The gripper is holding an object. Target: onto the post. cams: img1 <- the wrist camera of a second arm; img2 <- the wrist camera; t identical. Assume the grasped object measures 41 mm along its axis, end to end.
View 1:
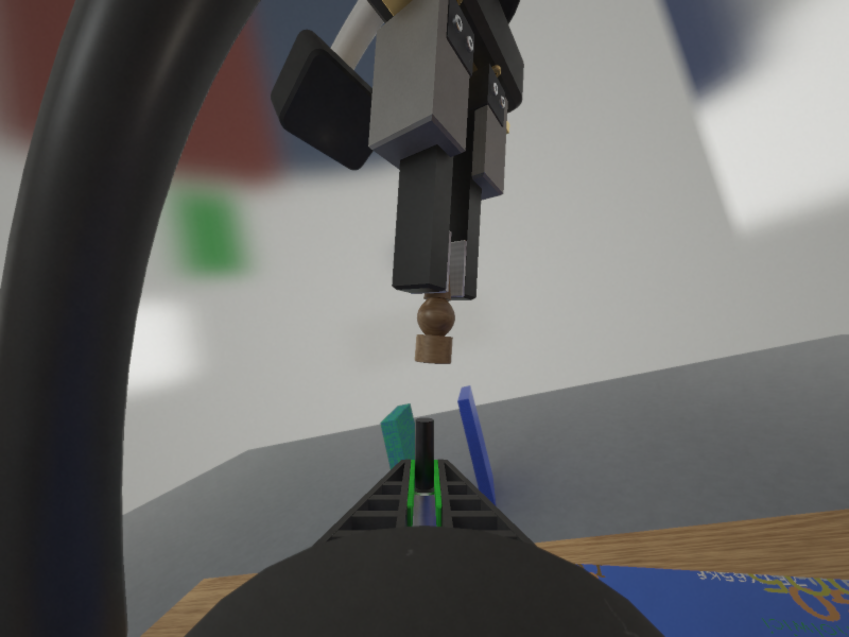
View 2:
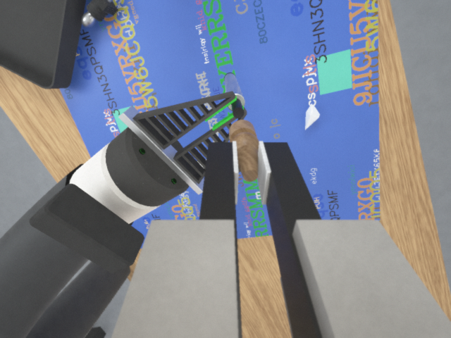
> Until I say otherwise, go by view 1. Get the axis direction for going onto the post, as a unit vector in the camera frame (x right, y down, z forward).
[0.00, 0.99, -0.13]

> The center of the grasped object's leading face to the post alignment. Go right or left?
left

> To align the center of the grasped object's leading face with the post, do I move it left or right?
left

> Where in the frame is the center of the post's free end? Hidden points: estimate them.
[424, 419]

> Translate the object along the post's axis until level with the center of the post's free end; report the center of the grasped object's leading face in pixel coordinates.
[432, 420]

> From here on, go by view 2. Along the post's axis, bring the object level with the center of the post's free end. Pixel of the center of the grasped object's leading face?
[238, 118]

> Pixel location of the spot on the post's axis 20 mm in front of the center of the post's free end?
[241, 123]

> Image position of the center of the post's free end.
[238, 113]

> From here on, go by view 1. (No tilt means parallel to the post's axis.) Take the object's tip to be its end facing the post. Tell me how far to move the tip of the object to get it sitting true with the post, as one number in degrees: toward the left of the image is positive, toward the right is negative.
-4°

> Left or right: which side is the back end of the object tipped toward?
Right

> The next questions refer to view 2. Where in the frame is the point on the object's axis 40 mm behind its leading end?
[250, 174]

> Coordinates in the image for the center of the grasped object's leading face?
[241, 131]

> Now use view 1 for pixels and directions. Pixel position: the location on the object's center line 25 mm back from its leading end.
[437, 299]

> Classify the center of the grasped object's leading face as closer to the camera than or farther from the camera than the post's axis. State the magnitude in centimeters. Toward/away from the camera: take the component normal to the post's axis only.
closer, 0.20 cm

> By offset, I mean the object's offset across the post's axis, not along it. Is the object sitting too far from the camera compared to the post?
No

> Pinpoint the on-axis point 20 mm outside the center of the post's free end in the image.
[424, 368]

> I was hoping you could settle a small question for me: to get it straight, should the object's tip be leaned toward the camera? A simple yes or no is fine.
Yes

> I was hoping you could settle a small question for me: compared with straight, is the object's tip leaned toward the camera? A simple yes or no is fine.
No

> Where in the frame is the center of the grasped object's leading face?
[432, 362]

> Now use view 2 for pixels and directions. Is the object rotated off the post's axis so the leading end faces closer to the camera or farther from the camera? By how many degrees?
closer, 5 deg

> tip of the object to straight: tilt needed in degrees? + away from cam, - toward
+5°
